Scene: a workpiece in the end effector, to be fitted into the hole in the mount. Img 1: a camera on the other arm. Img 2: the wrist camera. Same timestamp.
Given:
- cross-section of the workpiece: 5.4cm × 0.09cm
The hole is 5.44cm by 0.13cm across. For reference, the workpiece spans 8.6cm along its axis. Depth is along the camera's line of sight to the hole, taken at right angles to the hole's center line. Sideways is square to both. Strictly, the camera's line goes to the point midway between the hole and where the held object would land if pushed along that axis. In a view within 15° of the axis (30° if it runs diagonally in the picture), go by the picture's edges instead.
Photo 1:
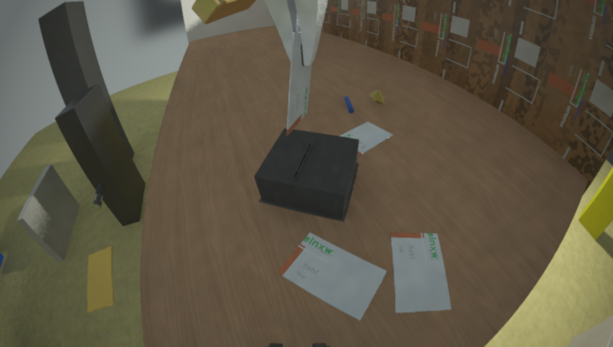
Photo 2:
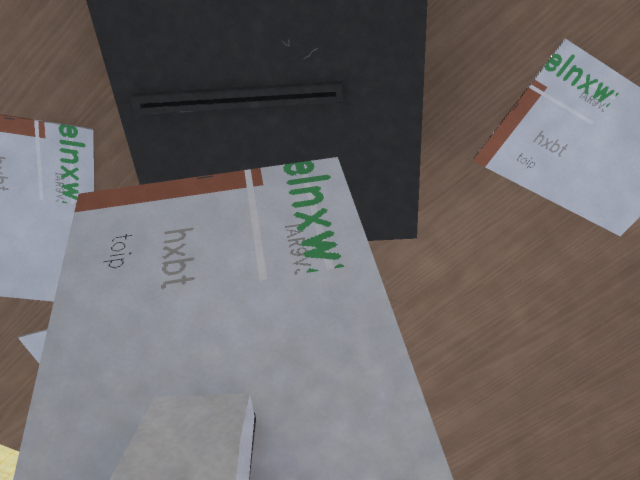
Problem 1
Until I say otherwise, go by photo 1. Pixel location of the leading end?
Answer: [297, 123]
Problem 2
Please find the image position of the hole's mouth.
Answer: [303, 159]
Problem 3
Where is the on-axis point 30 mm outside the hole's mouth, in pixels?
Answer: [301, 136]
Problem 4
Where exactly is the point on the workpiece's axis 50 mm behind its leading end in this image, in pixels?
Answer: [301, 71]
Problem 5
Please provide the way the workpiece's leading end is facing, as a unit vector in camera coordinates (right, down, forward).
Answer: [-0.09, 0.77, 0.63]
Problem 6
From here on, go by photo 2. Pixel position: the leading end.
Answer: [211, 176]
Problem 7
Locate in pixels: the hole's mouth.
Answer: [237, 100]
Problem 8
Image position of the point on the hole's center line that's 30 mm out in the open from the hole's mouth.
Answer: [222, 150]
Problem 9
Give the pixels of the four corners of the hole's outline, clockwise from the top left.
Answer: [143, 103], [332, 92], [332, 96], [144, 108]
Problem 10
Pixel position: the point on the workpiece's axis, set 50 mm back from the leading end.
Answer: [222, 370]
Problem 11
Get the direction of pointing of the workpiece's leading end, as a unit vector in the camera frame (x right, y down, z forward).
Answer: [-0.17, -0.66, 0.73]
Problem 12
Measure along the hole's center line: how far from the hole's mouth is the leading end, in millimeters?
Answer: 45.7 mm
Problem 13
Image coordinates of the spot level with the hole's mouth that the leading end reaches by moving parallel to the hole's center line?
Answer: [236, 92]
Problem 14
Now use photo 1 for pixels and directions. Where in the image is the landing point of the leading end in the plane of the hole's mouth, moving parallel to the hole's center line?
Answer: [301, 158]
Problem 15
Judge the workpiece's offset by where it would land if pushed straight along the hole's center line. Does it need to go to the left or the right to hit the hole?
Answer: right
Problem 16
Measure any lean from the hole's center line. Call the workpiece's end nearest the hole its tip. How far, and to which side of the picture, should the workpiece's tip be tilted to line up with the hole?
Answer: 8.9° to the right
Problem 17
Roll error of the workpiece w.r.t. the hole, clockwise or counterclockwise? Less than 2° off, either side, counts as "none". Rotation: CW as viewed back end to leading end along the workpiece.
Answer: none
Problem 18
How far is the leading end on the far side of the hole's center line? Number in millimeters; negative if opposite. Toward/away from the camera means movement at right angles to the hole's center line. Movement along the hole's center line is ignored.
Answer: +1.0
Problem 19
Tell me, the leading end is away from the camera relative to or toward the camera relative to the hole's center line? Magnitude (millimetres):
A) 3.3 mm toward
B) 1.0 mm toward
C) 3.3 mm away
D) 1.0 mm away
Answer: D
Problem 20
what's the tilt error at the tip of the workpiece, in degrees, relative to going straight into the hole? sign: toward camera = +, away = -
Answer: +6.9°
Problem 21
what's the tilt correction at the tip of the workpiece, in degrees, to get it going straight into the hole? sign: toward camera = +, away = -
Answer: -6.9°
